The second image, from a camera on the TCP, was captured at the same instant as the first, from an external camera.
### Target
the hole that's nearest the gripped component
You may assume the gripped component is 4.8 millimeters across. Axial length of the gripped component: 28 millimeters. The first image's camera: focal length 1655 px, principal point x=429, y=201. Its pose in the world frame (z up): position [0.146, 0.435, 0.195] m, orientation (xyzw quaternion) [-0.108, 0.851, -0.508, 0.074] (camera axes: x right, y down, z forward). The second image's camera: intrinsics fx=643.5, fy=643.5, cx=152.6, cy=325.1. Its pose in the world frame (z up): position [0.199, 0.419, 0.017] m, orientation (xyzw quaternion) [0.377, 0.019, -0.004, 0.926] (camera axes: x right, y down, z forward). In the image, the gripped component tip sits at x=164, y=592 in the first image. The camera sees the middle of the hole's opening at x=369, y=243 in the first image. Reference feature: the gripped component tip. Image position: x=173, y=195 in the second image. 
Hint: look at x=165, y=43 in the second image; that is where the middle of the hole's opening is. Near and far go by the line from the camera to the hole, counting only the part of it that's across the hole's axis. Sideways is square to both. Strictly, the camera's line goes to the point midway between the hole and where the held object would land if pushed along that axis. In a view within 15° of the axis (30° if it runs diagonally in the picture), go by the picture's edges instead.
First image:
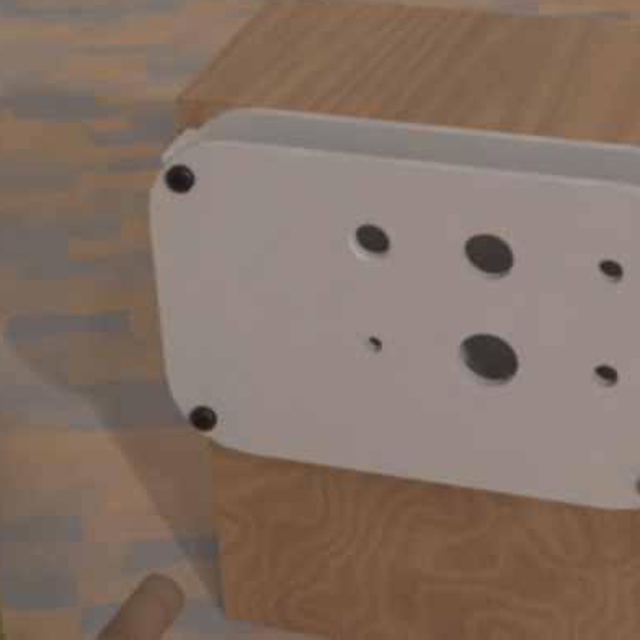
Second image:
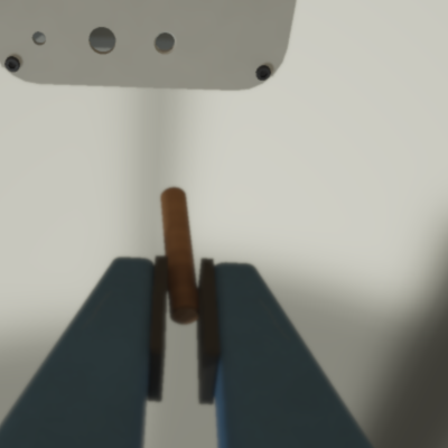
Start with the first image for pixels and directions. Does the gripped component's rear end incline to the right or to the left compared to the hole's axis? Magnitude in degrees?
left, 6°

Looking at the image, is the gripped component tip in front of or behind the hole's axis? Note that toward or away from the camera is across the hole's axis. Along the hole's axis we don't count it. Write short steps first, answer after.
The first image: tip at x=164, y=592, hole at x=369, y=243
The second image: tip at x=173, y=195, hole at x=165, y=43
Let g be the gap along the axis, d the offset away from the first image's camera, and s the offset to the right in the first image
s ≈ 0.4 mm
In the first image it looks 40.1 mm out along the axis: 0.56 g + 0.83 d = 40.1
In the second image it looks 25.6 mm out along the axis: 0.37 g - 0.77 d - 0.52 s = 25.6
Solving: g = 70.8 mm, d = 0.5 mm
Answer: behind

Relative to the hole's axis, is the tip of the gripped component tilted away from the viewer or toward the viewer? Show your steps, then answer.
If it were straight, the gripped component would be seen about 48° from end-on
It's seen about 43° from end-on
Its rear end leans 48 - 43 = 5° toward the viewer, so its tip points away from the viewer
Answer: away
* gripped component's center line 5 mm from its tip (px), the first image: x=141, y=621
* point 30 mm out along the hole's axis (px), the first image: x=297, y=363
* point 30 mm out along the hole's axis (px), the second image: x=167, y=96
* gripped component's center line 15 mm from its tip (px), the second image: x=179, y=255
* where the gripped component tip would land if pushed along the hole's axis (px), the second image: x=165, y=39
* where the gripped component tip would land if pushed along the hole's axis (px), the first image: x=369, y=248

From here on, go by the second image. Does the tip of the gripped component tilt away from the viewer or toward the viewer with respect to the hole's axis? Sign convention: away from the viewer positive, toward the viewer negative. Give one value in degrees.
-7
